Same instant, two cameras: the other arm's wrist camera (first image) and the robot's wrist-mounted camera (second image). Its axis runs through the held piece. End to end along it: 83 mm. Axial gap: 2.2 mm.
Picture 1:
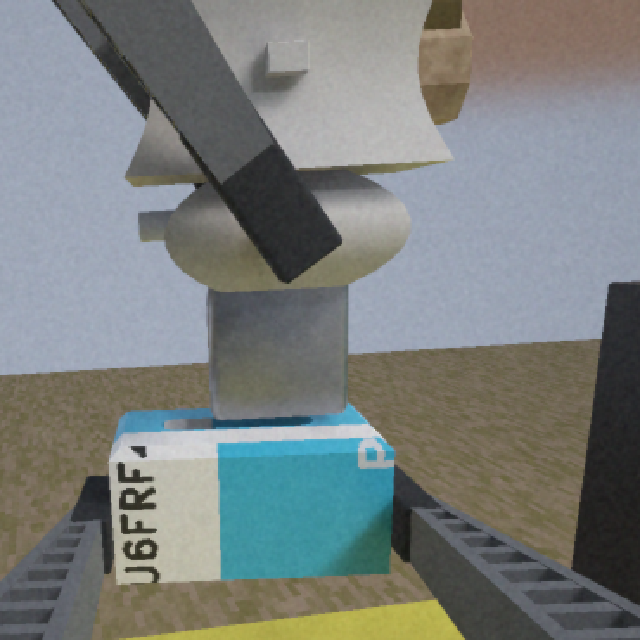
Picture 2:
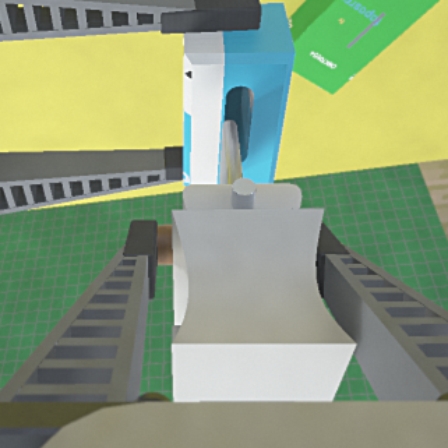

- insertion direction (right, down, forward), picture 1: [0.04, 0.96, 0.27]
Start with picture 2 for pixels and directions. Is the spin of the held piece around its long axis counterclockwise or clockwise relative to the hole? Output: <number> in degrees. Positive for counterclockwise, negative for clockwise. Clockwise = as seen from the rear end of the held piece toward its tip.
0
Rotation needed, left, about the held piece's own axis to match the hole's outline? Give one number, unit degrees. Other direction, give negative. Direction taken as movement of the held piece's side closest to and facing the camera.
0
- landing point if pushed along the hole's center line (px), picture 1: (279, 423)
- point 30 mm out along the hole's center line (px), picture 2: (244, 199)
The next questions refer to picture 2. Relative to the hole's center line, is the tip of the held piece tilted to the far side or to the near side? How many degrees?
far side, 1°
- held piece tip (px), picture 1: (279, 414)
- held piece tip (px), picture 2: (227, 152)
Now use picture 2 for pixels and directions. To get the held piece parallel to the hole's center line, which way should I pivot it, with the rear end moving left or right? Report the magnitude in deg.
left, 1°
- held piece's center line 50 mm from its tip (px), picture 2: (239, 281)
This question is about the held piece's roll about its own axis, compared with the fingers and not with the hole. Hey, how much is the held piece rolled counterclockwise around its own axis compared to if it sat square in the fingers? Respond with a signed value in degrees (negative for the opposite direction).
0
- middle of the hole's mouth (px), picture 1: (236, 422)
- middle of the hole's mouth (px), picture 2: (236, 127)
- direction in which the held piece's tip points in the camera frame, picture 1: [0.05, 0.96, 0.26]
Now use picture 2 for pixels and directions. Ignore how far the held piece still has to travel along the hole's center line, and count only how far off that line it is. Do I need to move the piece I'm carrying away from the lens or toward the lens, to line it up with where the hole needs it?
I need to move it toward the lens.
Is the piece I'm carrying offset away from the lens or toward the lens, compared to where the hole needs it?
It's offset away from the lens.
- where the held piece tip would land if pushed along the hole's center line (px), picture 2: (226, 147)
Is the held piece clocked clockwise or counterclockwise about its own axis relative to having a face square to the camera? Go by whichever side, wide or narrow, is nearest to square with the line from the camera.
clockwise
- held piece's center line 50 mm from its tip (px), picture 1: (275, 171)
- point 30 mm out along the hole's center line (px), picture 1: (234, 284)
